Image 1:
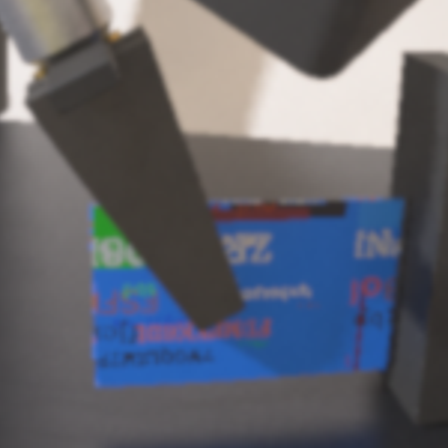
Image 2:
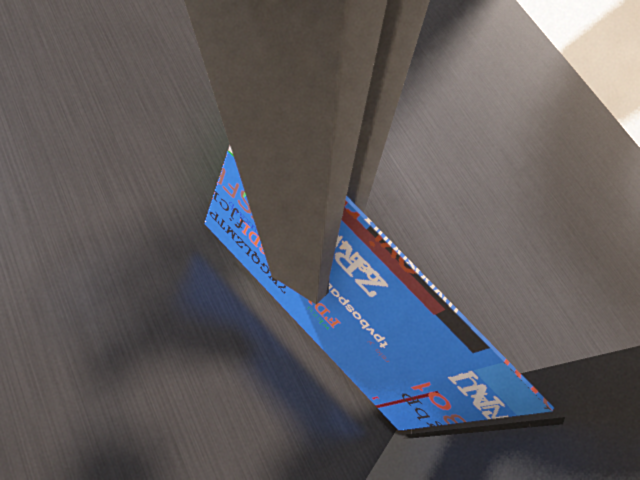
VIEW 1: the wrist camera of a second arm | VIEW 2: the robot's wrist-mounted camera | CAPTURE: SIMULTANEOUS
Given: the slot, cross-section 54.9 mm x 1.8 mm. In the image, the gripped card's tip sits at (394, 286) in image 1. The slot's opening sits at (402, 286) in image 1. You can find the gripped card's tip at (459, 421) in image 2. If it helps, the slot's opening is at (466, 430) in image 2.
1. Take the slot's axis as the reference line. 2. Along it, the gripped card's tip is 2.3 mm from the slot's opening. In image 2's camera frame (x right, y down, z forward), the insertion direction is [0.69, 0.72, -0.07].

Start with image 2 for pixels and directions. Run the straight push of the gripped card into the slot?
Yes. It's lined up and straight, so slide it straight in.
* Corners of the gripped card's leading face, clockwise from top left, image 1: (402, 202), (403, 203), (386, 364), (385, 362)
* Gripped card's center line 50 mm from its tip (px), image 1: (223, 295)
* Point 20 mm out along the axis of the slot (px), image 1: (336, 290)
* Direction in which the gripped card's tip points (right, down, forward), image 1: [0.96, -0.01, 0.29]
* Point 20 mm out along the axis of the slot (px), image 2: (407, 369)
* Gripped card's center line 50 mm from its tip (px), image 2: (318, 273)
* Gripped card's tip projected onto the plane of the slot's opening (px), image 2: (466, 429)
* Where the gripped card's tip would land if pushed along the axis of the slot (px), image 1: (401, 285)
